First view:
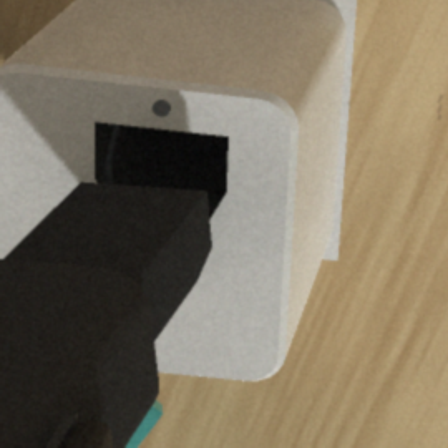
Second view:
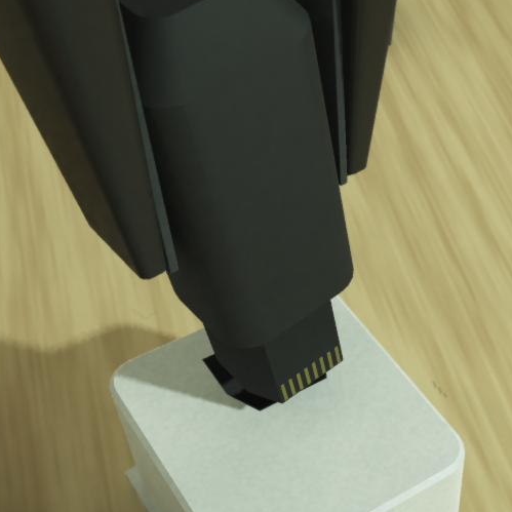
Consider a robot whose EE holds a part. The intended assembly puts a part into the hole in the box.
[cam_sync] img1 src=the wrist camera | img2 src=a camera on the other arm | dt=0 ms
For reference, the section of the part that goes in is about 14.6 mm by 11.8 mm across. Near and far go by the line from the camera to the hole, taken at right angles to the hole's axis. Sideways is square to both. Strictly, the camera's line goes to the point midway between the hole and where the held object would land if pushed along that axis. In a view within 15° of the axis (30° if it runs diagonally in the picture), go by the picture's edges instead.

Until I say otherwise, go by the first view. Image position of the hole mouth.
(161, 176)

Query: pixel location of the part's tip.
(150, 231)

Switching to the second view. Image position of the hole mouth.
(271, 365)

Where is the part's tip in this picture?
(287, 356)

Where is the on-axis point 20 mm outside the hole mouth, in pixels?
(257, 263)

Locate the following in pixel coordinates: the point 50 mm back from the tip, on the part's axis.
(196, 44)

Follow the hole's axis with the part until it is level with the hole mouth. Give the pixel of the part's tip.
(289, 379)

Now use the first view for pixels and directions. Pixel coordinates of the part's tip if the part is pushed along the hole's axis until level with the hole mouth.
(167, 204)

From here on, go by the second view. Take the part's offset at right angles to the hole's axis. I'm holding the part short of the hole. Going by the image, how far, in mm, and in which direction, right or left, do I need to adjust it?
2 mm, left

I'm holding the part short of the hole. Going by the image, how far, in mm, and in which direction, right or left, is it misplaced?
2 mm, right

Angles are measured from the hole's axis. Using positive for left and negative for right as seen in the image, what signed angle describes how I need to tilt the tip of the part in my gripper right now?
6°

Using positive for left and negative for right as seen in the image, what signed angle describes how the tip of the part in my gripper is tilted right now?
-6°

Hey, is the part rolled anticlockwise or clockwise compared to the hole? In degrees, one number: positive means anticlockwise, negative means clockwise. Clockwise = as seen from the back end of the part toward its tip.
+7

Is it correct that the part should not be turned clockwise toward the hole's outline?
No

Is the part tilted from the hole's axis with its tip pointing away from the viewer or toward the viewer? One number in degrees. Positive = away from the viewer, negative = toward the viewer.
+3

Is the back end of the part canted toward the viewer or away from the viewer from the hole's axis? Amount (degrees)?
Toward, 3°

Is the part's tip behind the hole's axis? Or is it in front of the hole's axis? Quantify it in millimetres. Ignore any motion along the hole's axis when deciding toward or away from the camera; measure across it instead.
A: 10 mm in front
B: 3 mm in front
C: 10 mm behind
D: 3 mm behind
B

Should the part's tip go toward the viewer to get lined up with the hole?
No
